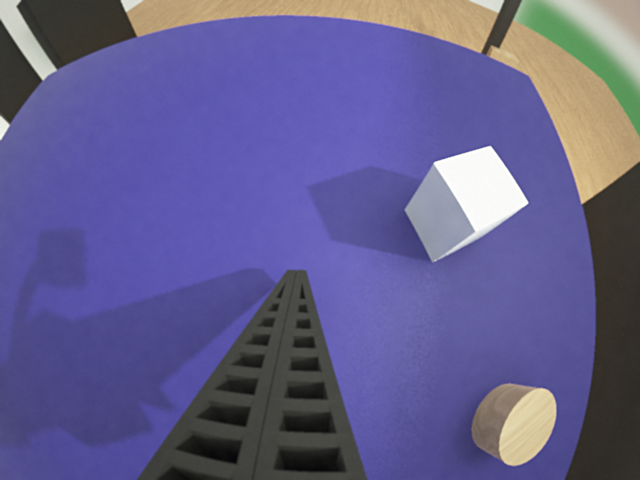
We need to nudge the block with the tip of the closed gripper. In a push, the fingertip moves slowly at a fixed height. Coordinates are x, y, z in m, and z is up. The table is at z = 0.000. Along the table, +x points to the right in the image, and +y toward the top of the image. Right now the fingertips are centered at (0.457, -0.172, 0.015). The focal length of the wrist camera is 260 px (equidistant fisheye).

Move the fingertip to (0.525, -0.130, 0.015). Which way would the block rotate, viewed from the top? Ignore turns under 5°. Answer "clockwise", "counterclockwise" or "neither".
clockwise
